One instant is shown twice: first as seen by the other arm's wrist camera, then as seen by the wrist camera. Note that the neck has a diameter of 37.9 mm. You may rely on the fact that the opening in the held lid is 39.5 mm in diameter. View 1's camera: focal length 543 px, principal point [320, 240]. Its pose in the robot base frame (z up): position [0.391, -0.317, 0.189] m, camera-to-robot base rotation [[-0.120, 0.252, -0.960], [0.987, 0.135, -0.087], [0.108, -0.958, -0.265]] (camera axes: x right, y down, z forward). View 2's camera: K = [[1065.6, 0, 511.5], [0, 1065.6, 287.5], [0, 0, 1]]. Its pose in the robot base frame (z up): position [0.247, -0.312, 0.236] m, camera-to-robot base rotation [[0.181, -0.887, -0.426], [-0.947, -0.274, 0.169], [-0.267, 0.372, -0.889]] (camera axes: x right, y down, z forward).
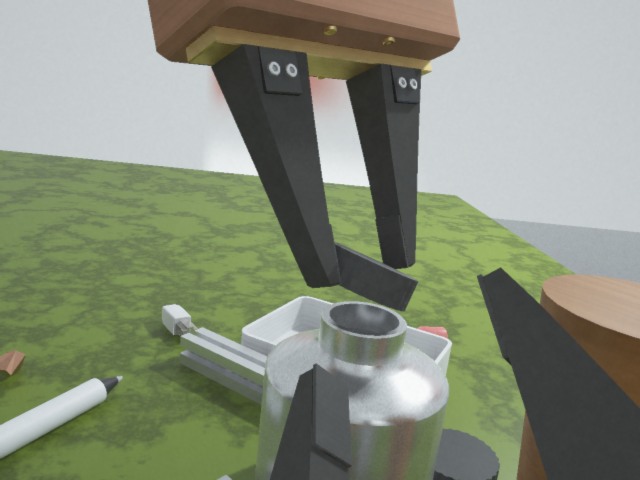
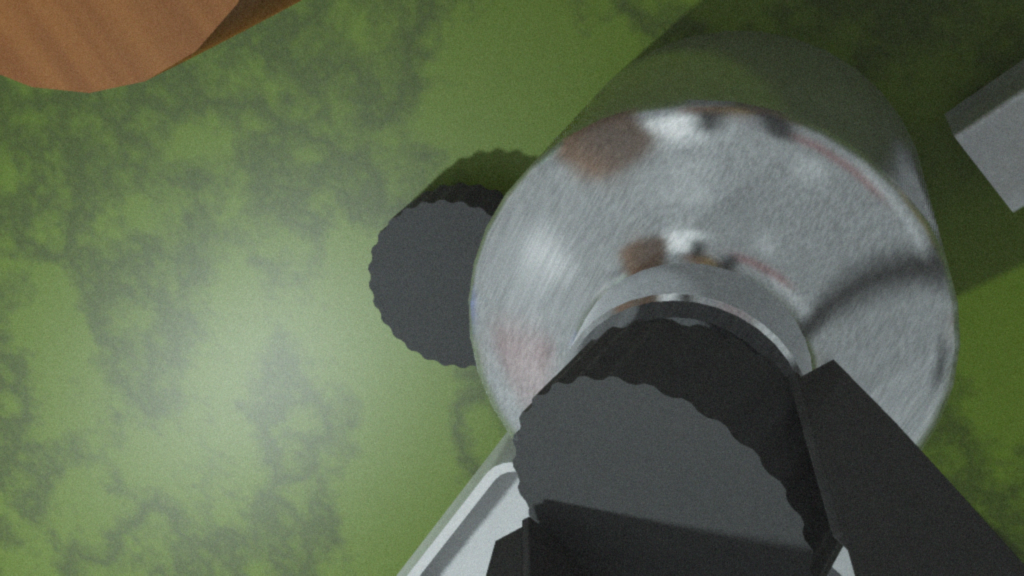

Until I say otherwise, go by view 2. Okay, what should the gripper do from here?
Swing the held lid's tail end 17 deg right and 14 deg closer to the camera, pivoting on its leading end. Move the held lid 4.1 mm left and 1.8 mm farther from the camera. Then push it straight on.
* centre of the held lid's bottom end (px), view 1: [358, 289]
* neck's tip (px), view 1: [364, 317]
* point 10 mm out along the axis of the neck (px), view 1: [367, 296]
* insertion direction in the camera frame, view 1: [-0.11, 0.96, 0.26]
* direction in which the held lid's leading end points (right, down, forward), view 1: [-0.41, 0.91, 0.04]
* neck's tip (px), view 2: [679, 412]
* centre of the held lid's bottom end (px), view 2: [699, 455]
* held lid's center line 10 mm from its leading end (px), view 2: [665, 500]
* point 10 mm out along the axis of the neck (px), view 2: [670, 446]
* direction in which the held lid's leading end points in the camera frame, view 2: [0.56, -0.48, 0.67]
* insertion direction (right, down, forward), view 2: [0.27, -0.37, 0.89]
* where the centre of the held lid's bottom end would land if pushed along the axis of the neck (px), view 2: [709, 409]
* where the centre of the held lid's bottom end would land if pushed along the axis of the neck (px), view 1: [354, 317]
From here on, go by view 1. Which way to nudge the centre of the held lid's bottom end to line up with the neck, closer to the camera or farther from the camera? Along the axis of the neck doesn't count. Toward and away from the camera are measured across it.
farther
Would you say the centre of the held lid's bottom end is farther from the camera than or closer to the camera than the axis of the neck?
closer
